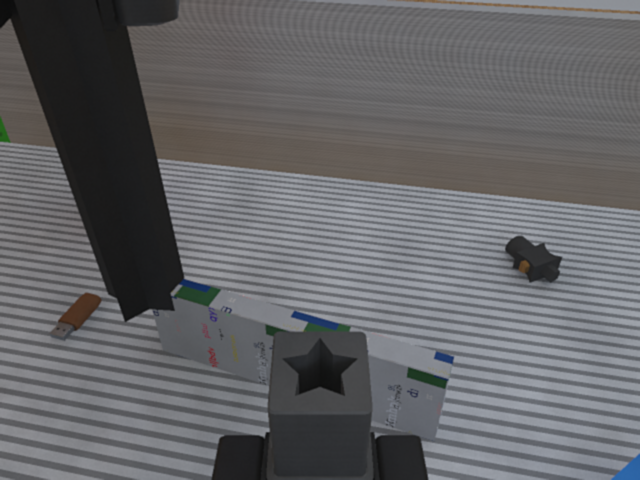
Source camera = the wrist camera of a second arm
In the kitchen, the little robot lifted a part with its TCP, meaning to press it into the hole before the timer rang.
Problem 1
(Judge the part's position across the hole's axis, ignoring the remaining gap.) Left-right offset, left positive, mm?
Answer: 28.5 mm
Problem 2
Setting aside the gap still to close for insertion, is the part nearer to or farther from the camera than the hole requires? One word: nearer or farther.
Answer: farther
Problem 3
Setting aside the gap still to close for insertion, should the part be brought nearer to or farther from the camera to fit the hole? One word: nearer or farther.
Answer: nearer
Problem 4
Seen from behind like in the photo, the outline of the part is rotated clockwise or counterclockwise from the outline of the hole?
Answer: counterclockwise
